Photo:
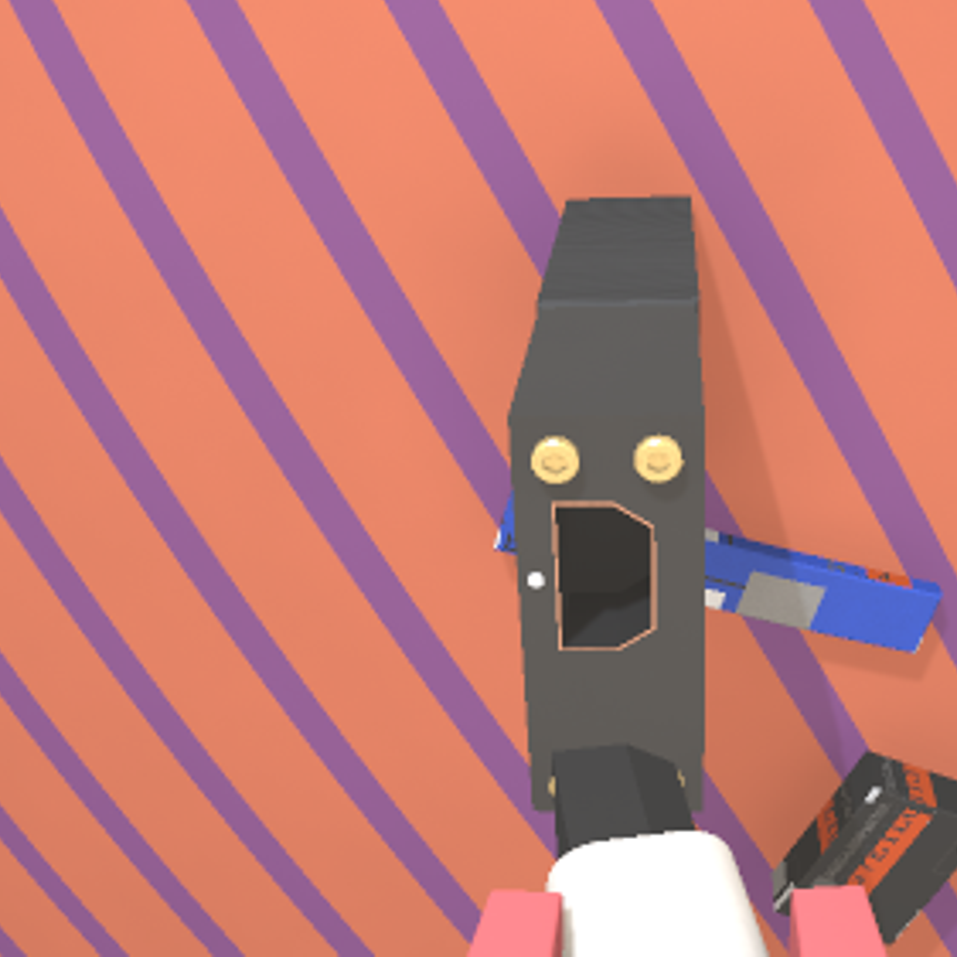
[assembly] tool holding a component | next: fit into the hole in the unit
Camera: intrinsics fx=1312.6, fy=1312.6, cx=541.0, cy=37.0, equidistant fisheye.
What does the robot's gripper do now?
Tilt the component's back end 11° to the left, pivoting on its tip. Shift the component 3.1 mm to the left and 1.5 mm nearer to the camera. Then push it straight in.
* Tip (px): [615, 825]
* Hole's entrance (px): [605, 579]
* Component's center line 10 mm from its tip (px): [632, 894]
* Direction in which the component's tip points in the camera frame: [-0.11, -0.12, 0.99]
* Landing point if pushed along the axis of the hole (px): [629, 590]
